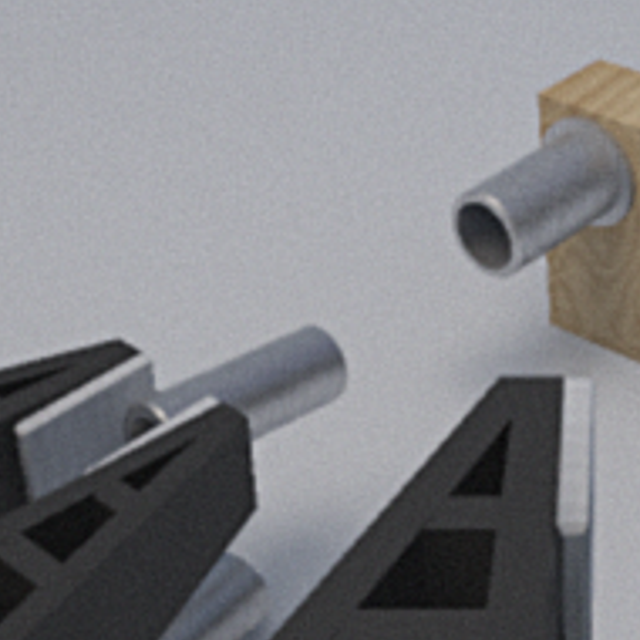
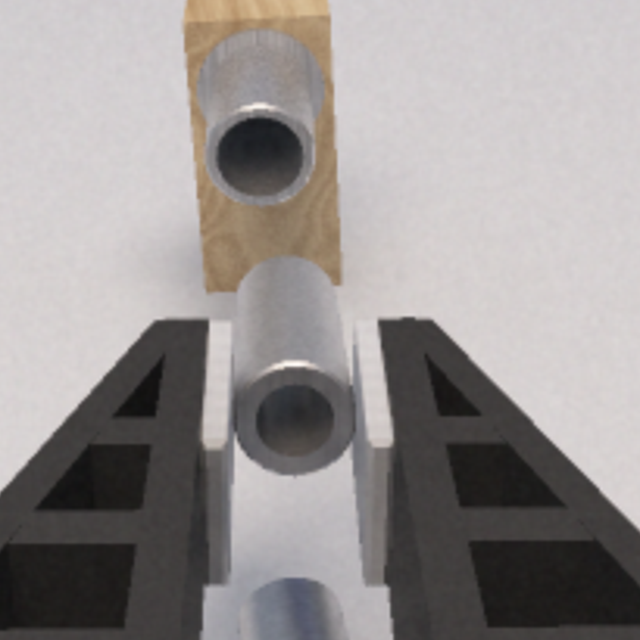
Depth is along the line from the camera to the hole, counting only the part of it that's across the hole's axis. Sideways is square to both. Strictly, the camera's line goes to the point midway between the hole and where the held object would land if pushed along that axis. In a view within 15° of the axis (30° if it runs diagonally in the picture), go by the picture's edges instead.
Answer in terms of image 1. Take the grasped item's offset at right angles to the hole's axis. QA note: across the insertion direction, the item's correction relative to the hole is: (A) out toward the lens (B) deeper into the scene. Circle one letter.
B
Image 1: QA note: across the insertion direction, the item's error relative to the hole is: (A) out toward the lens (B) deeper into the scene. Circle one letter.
A
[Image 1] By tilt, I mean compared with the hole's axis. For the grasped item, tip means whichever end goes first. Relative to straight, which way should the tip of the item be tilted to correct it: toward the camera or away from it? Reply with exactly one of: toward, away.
toward
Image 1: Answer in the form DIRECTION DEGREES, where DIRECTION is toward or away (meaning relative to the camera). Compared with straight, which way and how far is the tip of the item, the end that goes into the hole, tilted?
away 6.9
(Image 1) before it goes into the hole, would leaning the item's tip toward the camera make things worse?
no
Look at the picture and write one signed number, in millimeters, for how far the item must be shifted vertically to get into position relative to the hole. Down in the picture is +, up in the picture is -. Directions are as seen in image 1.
-2.8 mm
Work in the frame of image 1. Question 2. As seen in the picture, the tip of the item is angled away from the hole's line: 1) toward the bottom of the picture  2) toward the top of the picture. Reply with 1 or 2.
1
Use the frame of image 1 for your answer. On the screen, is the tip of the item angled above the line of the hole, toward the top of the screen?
No
